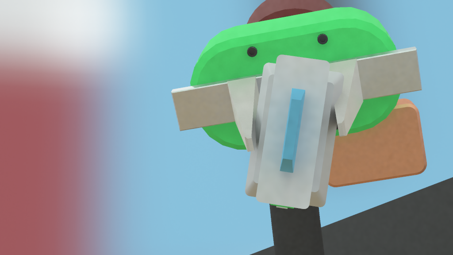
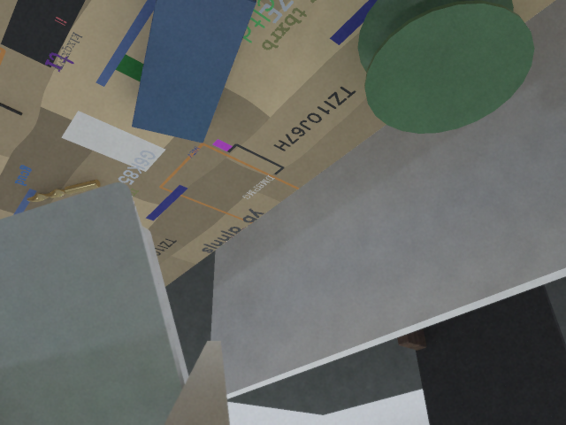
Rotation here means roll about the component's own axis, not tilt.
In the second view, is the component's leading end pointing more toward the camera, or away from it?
Away
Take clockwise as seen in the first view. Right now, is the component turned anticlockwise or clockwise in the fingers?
Clockwise
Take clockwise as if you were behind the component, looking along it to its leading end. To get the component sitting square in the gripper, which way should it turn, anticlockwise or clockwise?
Clockwise
